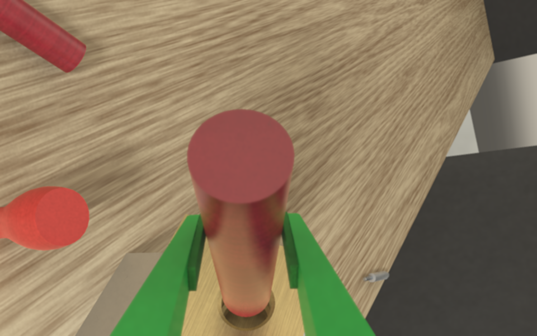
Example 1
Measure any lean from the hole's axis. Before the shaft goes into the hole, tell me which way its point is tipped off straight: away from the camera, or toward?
Away
